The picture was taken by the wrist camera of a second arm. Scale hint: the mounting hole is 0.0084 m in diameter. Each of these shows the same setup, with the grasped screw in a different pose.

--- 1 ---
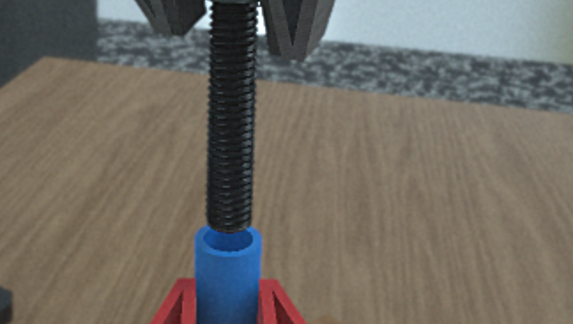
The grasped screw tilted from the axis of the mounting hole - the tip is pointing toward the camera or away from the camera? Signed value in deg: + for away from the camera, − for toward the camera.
0.0
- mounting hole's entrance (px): (228, 238)
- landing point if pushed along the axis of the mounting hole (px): (228, 238)
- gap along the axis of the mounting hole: 3.0 mm

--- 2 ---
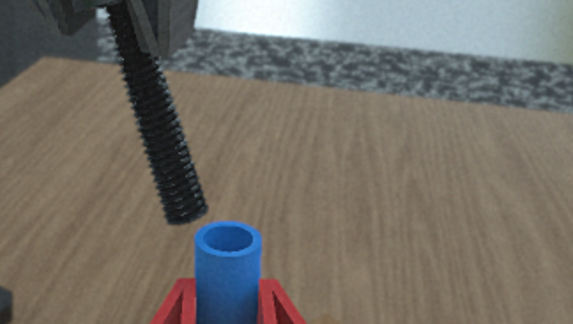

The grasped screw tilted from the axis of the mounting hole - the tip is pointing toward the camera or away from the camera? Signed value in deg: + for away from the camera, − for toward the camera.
-11.1
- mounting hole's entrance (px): (228, 238)
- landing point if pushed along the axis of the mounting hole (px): (187, 224)
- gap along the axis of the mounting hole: 1.5 mm
